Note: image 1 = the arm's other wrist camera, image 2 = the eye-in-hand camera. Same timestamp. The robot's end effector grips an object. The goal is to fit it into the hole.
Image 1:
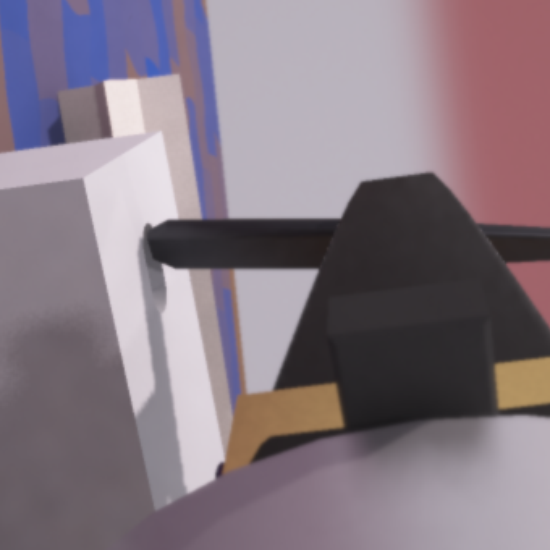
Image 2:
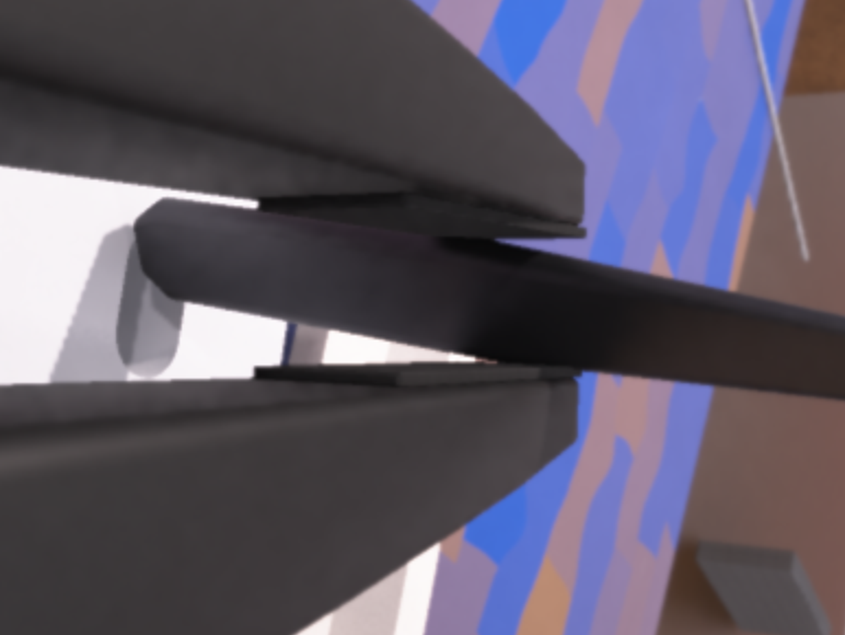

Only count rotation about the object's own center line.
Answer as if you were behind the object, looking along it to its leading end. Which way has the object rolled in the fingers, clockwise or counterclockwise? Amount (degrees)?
Counterclockwise, 23°
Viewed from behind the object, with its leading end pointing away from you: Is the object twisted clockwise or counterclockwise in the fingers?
Counterclockwise
